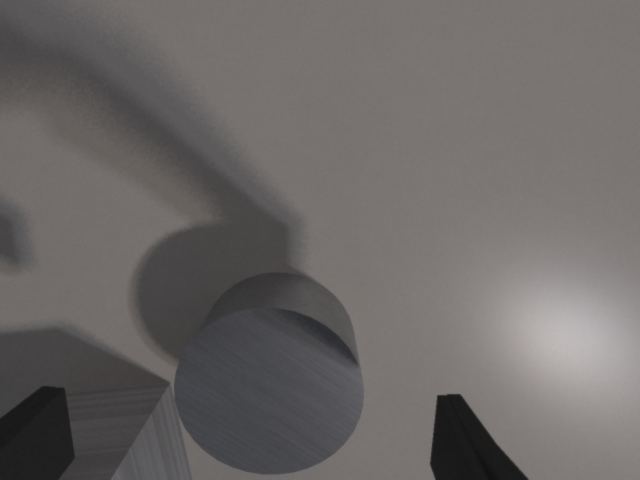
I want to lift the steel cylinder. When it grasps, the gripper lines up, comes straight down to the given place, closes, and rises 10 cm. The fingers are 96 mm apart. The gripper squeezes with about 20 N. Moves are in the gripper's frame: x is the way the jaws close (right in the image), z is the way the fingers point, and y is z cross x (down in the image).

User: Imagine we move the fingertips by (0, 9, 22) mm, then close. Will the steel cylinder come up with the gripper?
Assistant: No
